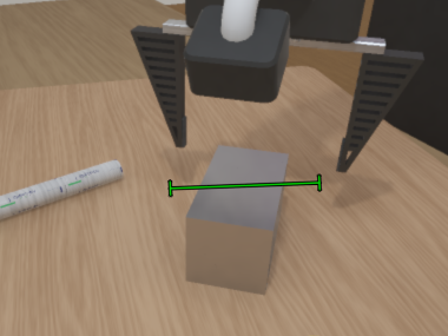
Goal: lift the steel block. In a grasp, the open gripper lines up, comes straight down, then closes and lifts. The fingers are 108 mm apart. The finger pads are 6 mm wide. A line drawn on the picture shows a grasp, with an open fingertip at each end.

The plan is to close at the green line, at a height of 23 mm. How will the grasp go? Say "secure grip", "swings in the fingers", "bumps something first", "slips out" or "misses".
slips out
